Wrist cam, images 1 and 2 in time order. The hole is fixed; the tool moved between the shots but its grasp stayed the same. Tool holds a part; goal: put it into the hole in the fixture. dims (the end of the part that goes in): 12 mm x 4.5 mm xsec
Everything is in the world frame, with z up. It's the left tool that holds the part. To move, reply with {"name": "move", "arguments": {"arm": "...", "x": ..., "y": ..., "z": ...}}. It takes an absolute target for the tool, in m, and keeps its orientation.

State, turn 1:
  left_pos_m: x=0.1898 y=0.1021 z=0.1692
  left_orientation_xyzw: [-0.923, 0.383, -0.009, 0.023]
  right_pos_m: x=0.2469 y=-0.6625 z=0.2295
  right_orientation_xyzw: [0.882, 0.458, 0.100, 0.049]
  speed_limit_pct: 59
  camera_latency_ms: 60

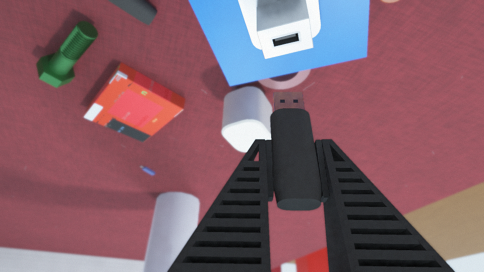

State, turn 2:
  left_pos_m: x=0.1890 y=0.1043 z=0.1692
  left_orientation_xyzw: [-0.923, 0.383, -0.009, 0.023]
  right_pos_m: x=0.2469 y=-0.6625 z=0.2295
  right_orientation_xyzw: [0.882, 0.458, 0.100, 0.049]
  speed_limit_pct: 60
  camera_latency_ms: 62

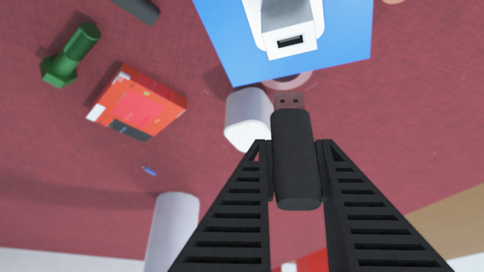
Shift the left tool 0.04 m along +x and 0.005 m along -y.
{"name": "move", "arguments": {"arm": "left", "x": 0.2290, "y": 0.0993, "z": 0.1692}}
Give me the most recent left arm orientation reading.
[-0.923, 0.383, -0.009, 0.023]
